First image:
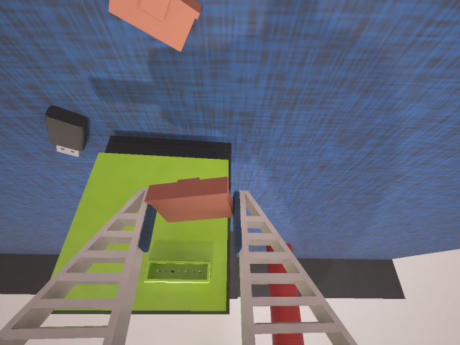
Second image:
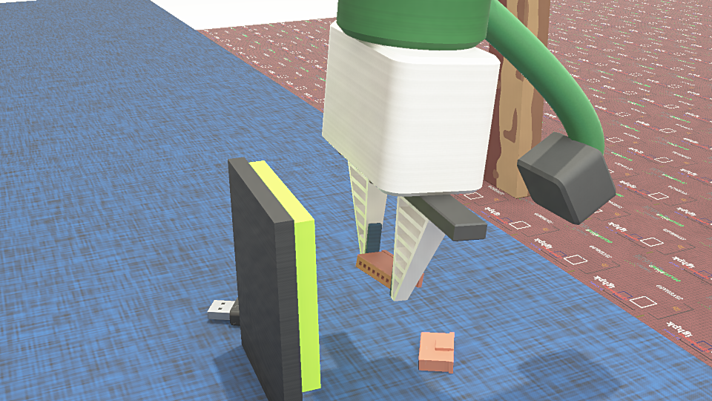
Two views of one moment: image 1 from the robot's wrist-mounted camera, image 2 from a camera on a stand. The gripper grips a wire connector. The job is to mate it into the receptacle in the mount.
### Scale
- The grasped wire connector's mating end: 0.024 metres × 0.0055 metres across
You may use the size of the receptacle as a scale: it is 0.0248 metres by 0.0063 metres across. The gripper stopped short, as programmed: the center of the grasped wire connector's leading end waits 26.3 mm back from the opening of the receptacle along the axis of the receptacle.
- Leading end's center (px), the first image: [200, 213]
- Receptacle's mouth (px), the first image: [178, 271]
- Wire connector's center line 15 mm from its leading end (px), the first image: [186, 189]
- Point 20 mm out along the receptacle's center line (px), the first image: [170, 267]
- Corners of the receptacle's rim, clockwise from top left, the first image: [150, 262], [207, 263], [206, 279], [147, 278]
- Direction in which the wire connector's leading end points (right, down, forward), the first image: [0.18, 0.63, 0.76]
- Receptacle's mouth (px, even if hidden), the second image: [302, 233]
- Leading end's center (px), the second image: [373, 271]
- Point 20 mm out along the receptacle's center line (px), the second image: [350, 225]
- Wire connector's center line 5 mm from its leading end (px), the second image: [383, 270]
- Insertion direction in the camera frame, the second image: [-0.94, 0.14, -0.32]
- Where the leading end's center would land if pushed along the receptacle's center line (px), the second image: [311, 283]
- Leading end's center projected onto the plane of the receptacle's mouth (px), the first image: [202, 230]

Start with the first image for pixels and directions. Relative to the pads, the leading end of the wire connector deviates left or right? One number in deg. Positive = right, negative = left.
15.4

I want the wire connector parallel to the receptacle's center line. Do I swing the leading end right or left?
Left

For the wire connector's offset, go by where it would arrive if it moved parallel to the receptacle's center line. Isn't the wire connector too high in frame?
Yes

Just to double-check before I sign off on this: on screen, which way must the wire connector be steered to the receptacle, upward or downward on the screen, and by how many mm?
Downward, 17.5 mm

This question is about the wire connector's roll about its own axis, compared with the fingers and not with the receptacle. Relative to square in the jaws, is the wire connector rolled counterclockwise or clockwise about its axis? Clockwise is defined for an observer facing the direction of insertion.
Clockwise

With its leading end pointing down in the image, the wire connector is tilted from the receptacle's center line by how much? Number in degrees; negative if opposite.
11.0

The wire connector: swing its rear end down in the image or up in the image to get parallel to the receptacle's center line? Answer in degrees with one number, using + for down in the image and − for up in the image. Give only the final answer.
11.0
